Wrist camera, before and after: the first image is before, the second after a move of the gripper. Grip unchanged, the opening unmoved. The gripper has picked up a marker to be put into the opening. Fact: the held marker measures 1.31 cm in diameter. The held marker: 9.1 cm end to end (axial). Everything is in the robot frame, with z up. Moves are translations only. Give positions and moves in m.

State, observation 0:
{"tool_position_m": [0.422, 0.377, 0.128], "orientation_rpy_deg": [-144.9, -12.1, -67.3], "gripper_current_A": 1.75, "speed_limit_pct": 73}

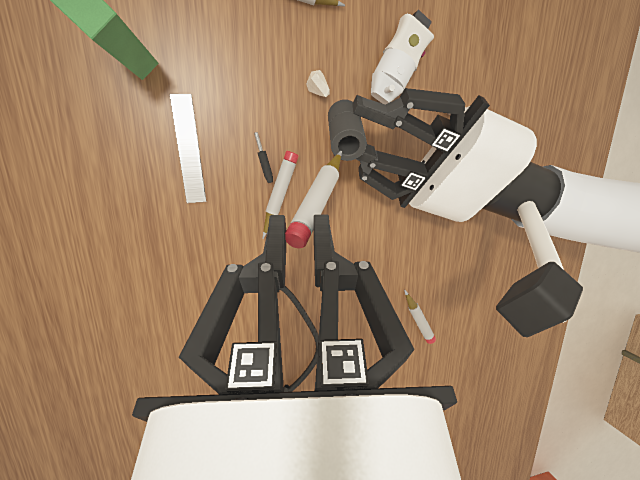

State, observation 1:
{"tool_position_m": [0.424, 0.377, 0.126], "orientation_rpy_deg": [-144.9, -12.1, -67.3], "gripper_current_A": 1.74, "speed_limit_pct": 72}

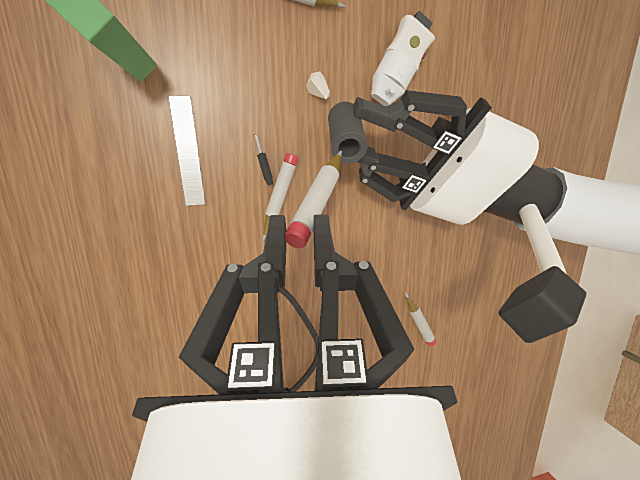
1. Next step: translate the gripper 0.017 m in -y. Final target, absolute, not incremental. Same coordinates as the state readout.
[0.424, 0.360, 0.126]
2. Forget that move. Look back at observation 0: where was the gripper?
[0.422, 0.377, 0.128]
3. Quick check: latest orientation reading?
[-144.9, -12.1, -67.3]
